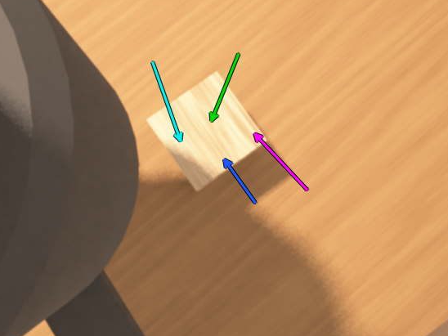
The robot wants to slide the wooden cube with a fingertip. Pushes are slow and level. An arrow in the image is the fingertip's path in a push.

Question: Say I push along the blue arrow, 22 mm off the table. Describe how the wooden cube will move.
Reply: It slides along with almost no turn.
